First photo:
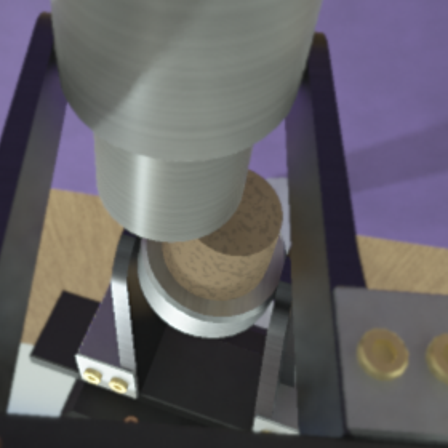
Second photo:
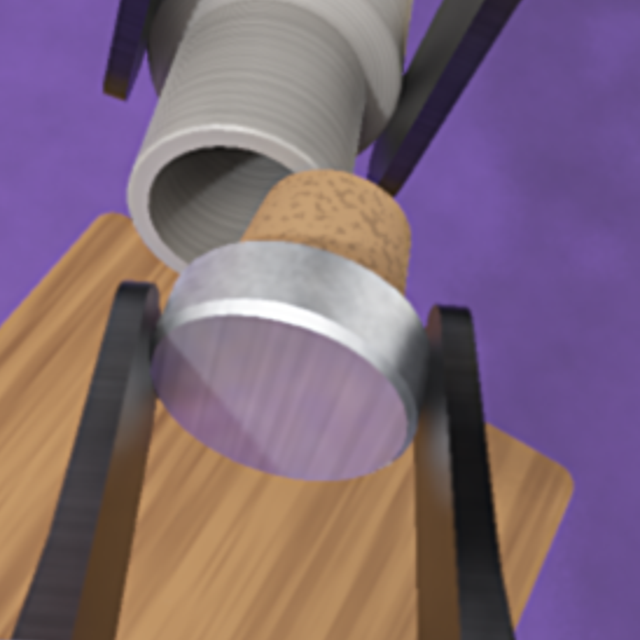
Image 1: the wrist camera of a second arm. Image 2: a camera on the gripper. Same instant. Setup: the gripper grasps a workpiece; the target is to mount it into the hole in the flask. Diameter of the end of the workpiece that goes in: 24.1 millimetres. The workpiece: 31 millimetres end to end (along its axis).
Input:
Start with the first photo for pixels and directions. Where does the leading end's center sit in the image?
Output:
[233, 208]
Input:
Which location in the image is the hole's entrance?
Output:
[170, 177]
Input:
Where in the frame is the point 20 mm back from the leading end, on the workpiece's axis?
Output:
[215, 249]
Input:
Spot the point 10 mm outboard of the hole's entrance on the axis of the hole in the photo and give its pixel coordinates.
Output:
[168, 203]
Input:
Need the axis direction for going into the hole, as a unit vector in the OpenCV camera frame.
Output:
[0.05, -0.66, -0.75]
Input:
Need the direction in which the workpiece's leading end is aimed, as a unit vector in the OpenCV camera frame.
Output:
[0.14, -0.59, -0.79]
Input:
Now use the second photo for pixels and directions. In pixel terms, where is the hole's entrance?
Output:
[234, 218]
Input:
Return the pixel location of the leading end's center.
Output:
[335, 230]
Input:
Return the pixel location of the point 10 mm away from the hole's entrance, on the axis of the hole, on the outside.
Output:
[220, 267]
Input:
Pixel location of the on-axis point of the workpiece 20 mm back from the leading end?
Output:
[298, 338]
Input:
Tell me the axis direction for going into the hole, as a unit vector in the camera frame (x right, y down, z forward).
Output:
[0.16, -0.77, 0.62]
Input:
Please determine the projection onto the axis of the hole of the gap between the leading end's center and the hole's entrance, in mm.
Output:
1.4
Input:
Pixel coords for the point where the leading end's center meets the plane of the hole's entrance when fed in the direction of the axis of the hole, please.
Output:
[336, 223]
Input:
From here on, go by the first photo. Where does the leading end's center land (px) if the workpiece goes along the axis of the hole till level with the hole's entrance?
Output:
[234, 204]
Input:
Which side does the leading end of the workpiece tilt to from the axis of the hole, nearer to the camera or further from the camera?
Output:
Nearer
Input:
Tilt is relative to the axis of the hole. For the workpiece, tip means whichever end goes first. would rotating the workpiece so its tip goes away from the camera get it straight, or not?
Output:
yes
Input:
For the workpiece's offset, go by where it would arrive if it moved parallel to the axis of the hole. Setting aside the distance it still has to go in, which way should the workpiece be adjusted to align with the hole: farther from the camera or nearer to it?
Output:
Farther
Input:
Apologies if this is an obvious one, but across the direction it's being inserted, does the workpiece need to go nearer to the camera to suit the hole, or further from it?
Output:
further
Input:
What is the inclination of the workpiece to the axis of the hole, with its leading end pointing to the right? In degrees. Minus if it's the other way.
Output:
6
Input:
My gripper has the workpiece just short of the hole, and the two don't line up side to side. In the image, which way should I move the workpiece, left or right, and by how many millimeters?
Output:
Left, 13.8 mm
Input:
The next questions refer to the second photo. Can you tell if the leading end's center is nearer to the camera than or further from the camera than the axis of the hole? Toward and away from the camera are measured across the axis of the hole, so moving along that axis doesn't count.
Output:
Nearer
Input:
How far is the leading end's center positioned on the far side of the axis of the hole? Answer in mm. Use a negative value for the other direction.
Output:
-3.2
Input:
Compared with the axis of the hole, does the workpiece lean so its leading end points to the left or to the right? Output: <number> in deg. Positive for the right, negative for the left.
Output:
6
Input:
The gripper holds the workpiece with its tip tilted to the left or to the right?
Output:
The tip is tilted to the right.
